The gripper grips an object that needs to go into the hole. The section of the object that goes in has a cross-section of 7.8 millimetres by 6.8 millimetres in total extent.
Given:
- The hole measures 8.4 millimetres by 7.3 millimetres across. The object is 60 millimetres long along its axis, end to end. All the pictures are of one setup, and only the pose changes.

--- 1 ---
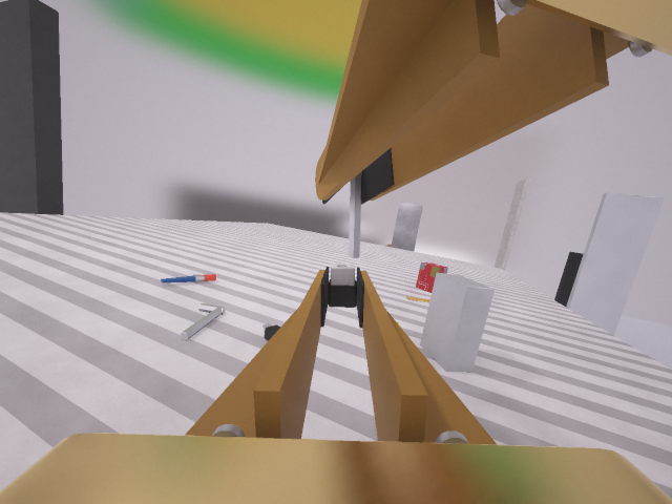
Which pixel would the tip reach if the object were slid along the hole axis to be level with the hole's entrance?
(354, 263)

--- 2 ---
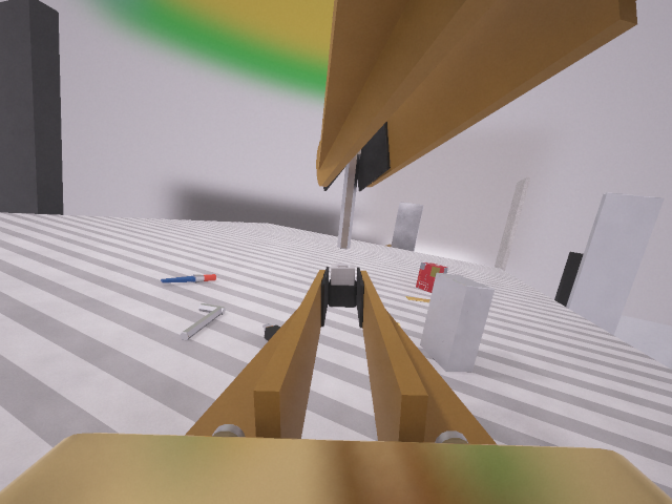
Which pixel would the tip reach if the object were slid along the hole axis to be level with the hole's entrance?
(343, 265)

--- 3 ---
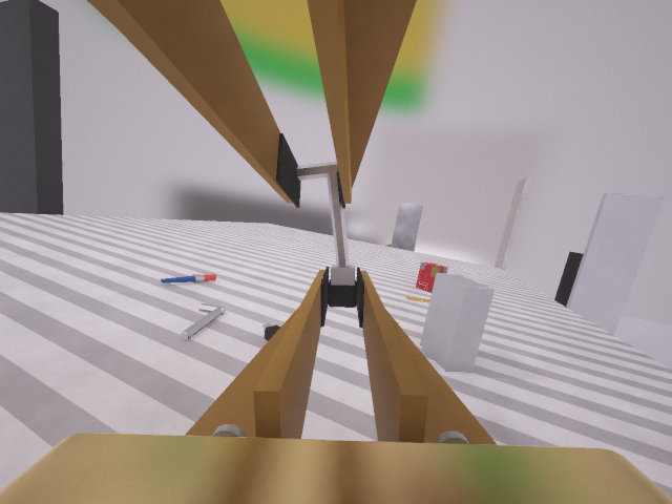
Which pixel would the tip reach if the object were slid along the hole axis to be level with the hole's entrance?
(343, 266)

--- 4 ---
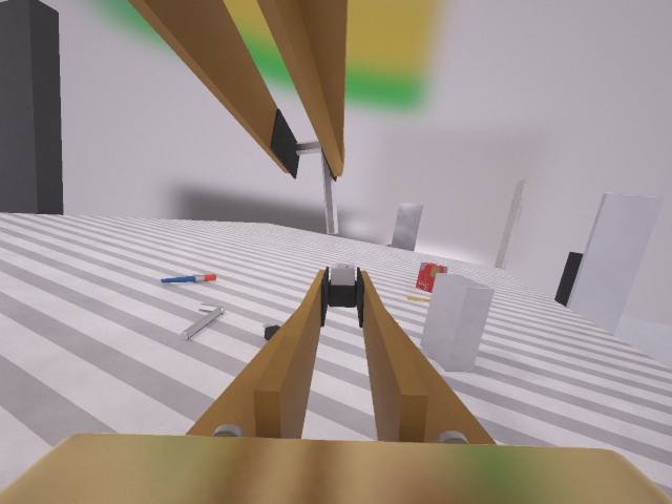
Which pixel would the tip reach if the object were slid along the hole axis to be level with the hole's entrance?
(332, 260)

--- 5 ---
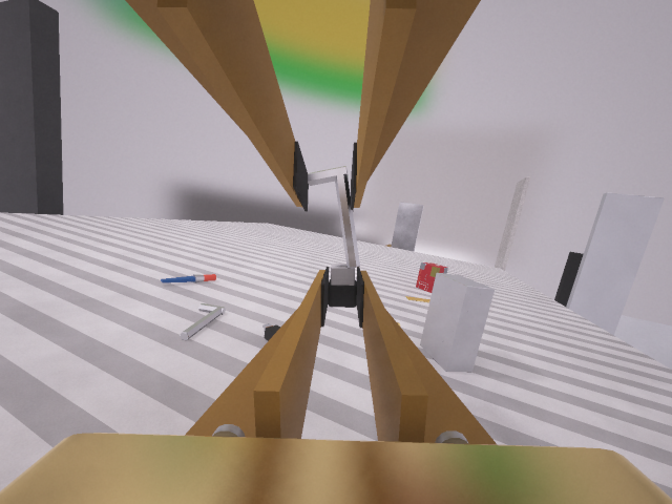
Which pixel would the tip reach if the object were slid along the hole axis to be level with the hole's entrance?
(353, 269)

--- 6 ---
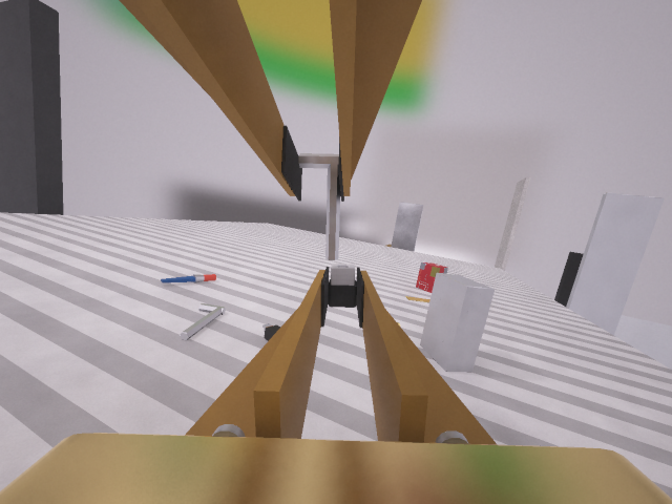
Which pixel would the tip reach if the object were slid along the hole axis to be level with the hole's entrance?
(331, 266)

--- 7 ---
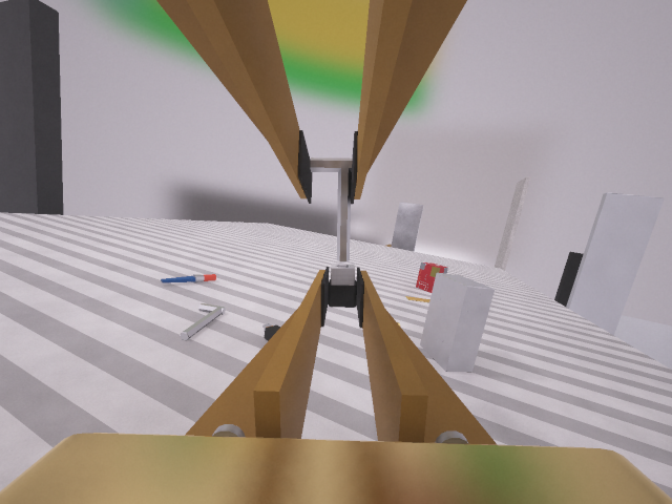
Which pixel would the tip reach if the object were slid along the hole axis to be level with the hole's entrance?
(343, 265)

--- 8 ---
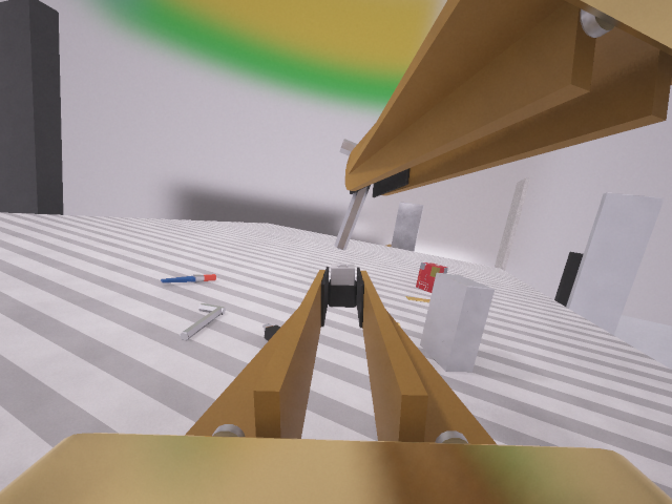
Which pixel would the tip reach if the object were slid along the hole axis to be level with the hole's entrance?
(339, 265)
